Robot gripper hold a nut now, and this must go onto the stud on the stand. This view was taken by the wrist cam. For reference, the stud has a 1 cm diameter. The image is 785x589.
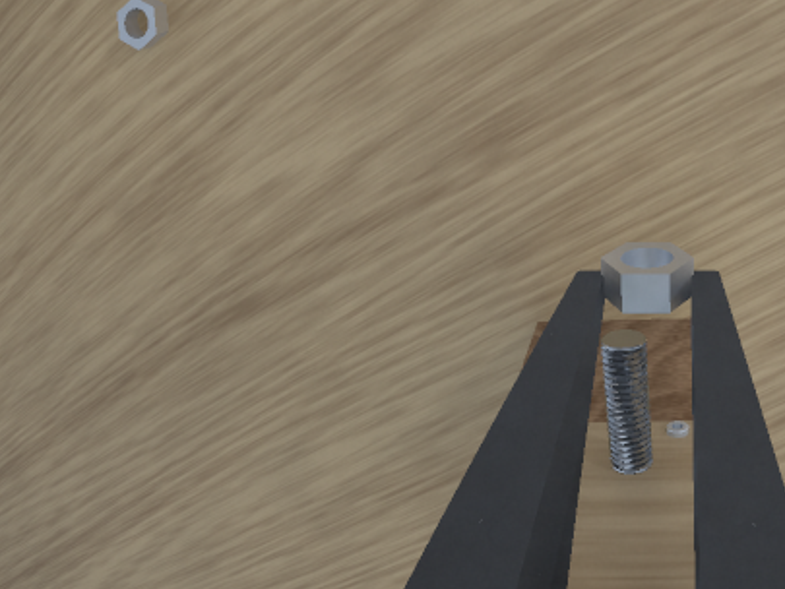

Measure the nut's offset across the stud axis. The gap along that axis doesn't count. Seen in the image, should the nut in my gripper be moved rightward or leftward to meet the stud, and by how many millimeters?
Leftward, 5.5 mm
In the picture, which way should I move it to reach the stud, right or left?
left
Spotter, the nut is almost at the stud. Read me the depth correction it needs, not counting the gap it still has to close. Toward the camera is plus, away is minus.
-5.3 mm
